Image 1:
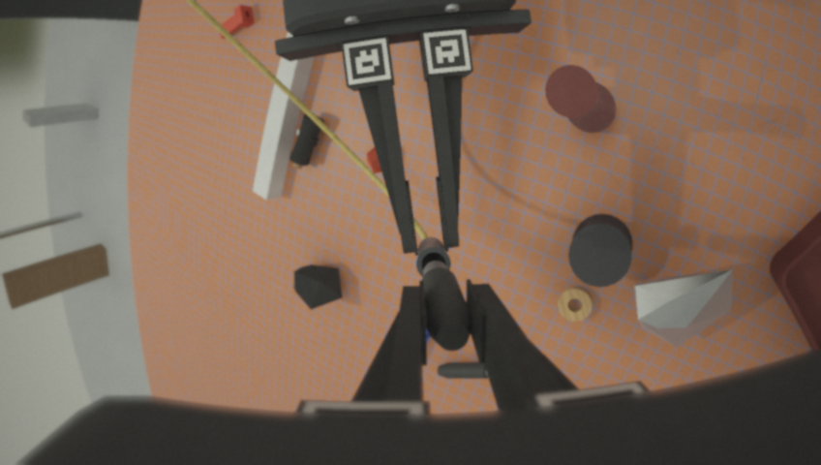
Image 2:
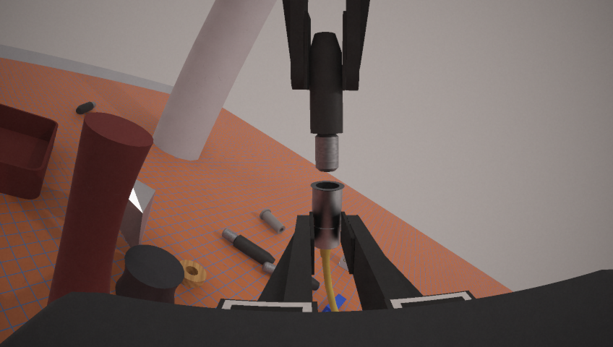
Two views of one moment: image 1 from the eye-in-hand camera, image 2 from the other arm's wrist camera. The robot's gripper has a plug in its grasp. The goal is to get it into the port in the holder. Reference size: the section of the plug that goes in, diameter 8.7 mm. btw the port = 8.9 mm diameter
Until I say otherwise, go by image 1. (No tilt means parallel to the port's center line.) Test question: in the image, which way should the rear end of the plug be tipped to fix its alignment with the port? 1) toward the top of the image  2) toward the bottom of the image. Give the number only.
1
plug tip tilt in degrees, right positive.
-2
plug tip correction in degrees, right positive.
2
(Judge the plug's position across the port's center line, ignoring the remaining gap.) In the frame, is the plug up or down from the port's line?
It's down from the line in the frame.
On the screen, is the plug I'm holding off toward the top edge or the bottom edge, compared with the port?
bottom
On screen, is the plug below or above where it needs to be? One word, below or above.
below
